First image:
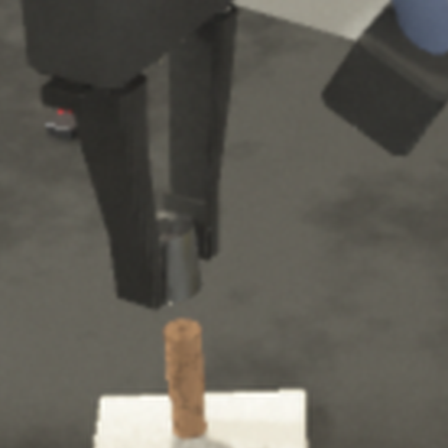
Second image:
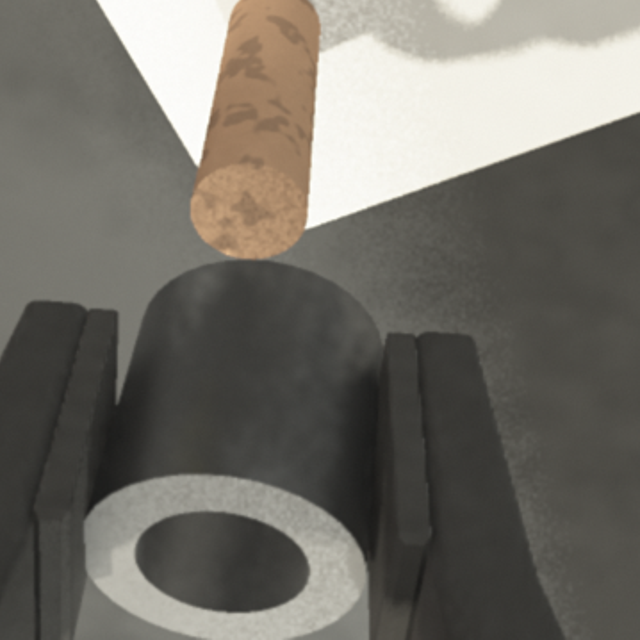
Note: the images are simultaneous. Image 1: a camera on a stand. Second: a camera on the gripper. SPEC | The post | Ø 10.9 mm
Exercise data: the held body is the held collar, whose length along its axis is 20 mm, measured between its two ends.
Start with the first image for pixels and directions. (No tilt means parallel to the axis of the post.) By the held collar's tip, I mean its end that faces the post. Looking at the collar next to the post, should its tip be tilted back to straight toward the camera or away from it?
Its tip should be tilted back away from the camera.
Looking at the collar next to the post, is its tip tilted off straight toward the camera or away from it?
Its tip is tilted off toward the camera.
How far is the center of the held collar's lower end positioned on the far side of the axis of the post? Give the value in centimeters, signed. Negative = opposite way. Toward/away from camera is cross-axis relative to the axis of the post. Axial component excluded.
-0.08
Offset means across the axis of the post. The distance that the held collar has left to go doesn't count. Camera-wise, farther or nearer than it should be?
Nearer
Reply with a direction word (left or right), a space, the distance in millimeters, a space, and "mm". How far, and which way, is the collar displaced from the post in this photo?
left 3.1 mm
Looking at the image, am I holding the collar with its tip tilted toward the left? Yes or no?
No
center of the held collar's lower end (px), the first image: [168, 289]
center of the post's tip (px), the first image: [182, 329]
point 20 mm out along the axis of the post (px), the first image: [177, 273]
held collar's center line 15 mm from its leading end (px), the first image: [161, 243]
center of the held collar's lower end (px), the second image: [262, 344]
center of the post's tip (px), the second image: [249, 212]
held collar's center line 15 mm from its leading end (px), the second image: [233, 499]
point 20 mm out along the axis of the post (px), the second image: [228, 362]
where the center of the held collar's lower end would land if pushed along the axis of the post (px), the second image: [274, 233]
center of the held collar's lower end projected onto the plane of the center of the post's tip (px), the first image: [171, 332]
